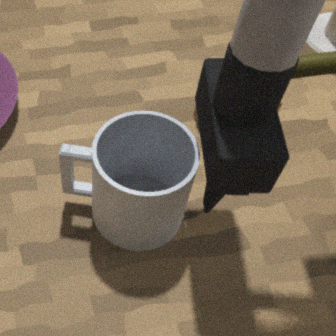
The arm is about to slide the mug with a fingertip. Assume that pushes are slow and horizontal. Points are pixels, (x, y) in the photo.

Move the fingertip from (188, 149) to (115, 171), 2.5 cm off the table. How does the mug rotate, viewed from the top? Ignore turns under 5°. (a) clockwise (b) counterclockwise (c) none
b

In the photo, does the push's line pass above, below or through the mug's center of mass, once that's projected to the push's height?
Above it

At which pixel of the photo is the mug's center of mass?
(133, 186)

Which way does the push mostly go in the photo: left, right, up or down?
left
